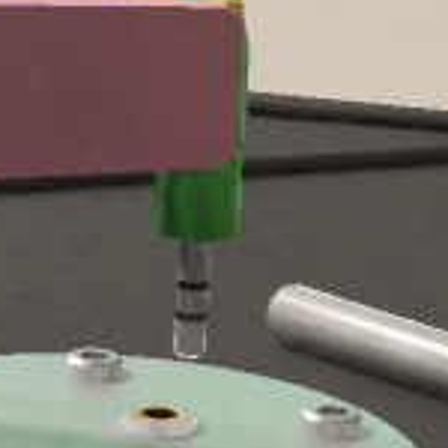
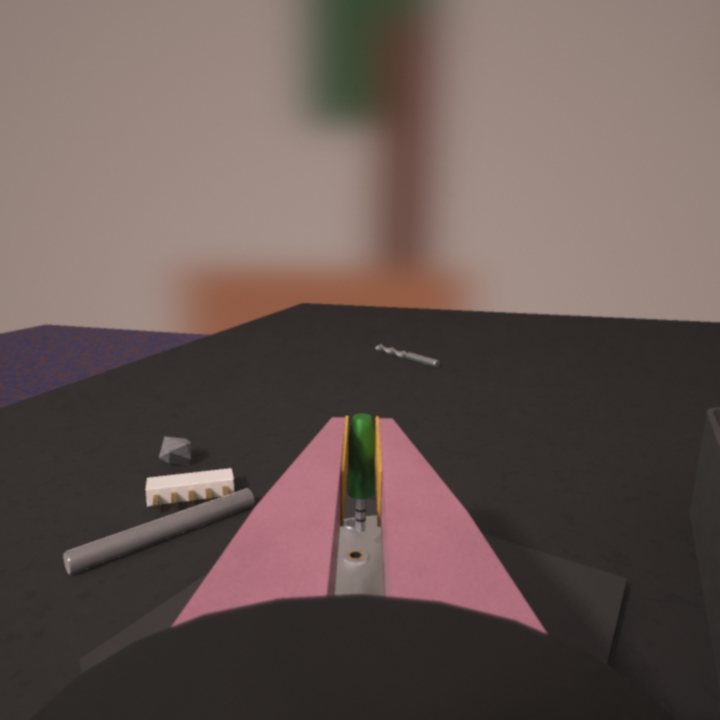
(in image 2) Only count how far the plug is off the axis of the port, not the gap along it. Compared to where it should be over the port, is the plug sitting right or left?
right
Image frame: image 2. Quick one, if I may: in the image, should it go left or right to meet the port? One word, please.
left
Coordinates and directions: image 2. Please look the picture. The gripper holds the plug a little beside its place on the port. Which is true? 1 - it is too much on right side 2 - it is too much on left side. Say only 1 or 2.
1
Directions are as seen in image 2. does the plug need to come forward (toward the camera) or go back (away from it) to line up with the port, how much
forward, 2.8 mm
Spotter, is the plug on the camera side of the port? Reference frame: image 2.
No
